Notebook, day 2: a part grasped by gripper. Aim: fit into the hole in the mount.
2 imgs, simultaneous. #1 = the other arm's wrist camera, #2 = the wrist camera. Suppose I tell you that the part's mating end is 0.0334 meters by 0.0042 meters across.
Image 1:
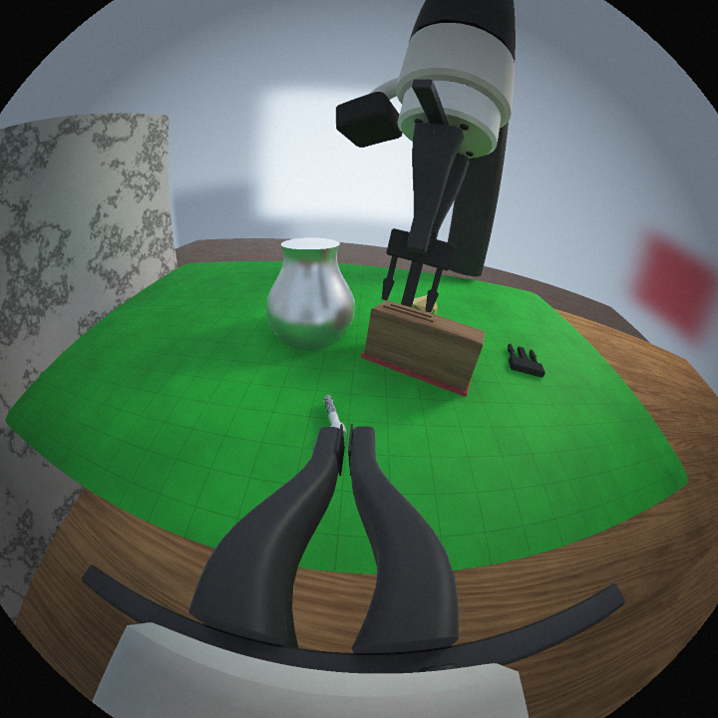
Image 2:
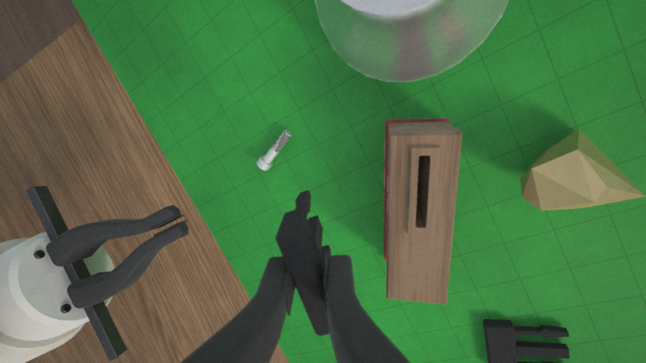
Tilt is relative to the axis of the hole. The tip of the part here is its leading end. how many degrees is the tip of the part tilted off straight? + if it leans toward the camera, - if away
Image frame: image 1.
+9.7°
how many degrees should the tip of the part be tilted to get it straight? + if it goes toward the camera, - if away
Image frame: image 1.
-9.7°
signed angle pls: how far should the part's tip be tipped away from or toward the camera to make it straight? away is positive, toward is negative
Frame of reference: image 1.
+9.7°
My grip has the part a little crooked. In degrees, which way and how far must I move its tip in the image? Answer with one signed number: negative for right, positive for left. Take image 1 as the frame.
-3.4°
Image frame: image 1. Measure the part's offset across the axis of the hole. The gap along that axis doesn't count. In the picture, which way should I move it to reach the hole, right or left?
right
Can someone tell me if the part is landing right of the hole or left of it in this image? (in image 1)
It's landing left of it.
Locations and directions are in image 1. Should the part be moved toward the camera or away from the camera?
away from the camera
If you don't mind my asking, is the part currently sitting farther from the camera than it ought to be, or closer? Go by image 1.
closer
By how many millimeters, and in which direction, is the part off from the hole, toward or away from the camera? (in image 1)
45.5 mm toward the camera
